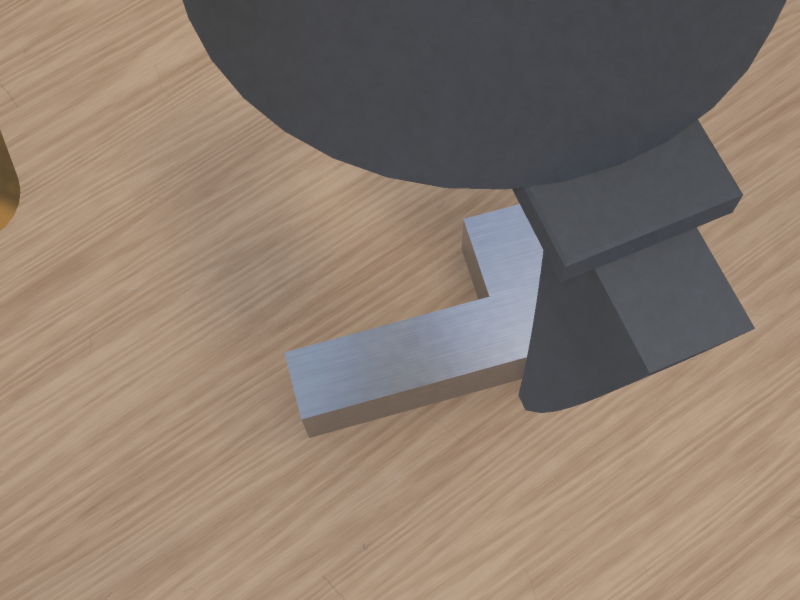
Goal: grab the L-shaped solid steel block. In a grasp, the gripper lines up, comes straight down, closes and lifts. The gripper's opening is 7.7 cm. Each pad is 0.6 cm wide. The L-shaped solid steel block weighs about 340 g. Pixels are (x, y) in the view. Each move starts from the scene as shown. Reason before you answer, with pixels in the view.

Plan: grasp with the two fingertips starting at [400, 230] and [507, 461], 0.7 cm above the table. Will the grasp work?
Way in: clear.
The fingers overlap it by 1.4 cm from their tips.
Width at the pads: 2.0 cm
Once gripped, the pads press on it about 5° from head-on.
Weight: about 340 g
Center of mass: [450, 335], 0.5 cm horizontally from the middle of where it's gripped
The pads can hold that.
Answer: Yes.

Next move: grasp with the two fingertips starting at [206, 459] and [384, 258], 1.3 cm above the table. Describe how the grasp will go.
Way in: clear.
The fingers overlap it by 0.8 cm from their tips.
They meet a corner or a slope.
That's too steep for friction to hold.
Answer: It slips out as the fingers close.

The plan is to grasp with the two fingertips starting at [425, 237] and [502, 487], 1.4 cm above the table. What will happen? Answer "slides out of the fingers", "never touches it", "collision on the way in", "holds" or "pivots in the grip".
Way in: clear.
The fingers overlap it by 0.7 cm from their tips.
Width at the pads: 1.9 cm
Once gripped, the pads press on it head-on.
Weight: about 340 g
Center of mass: [450, 335], 0.6 cm horizontally from the middle of where it's gripped
The pads can hold that.
Answer: holds

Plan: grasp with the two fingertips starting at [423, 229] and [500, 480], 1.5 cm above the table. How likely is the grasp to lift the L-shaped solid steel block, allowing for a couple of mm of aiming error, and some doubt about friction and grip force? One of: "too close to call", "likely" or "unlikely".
Way in: clear.
The fingers overlap it by 0.6 cm from their tips.
Width at the pads: 1.9 cm
Once gripped, the pads press on it head-on.
Weight: about 340 g
Center of mass: [450, 335], 0.6 cm horizontally from the middle of where it's gripped
The pads can hold that.
Answer: likely

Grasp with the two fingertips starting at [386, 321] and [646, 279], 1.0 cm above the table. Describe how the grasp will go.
Way in: clear.
The fingers overlap it by 1.1 cm from their tips.
Width at the pads: 2.2 cm
Once gripped, the pads press on it head-on.
Weight: about 340 g
Center of mass: [450, 335], 2.1 cm horizontally from the middle of where it's gripped
The pads can hold that.
Answer: It's held firmly, and lifts cleanly.

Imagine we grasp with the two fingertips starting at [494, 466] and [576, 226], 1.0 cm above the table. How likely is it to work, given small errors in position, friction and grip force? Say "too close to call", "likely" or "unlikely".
Way in: clear.
The fingers overlap it by 1.1 cm from their tips.
They meet a corner or a slope.
That's too steep for friction to hold.
Answer: unlikely
